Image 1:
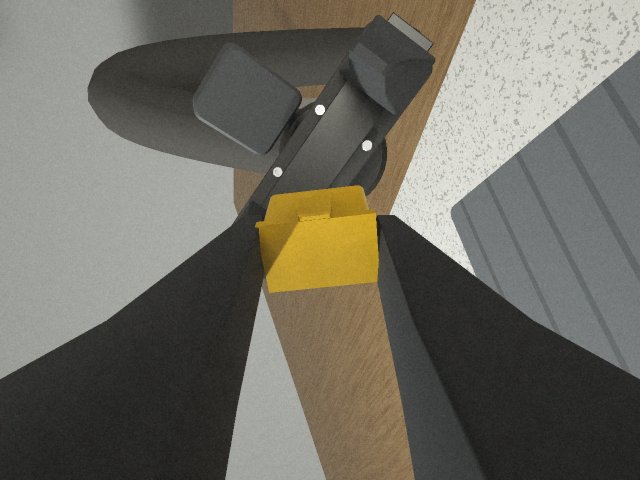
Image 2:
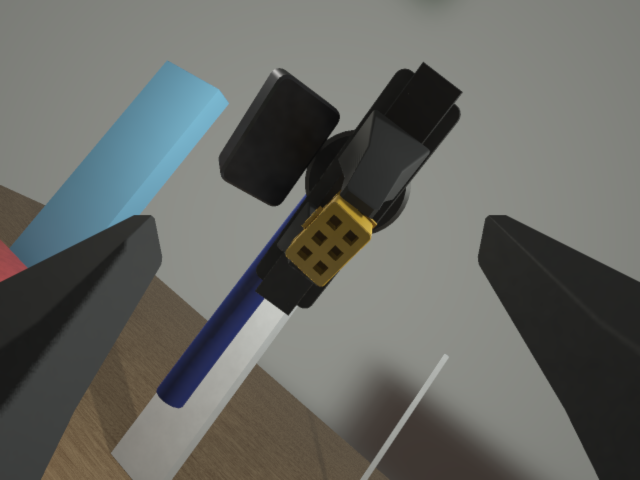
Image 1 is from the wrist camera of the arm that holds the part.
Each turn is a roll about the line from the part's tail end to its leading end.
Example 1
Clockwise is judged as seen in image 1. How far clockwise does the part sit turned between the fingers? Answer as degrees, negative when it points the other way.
-7

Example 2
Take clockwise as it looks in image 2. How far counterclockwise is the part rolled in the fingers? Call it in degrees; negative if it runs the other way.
-7

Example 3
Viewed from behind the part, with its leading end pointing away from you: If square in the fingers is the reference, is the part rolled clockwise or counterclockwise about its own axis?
counterclockwise
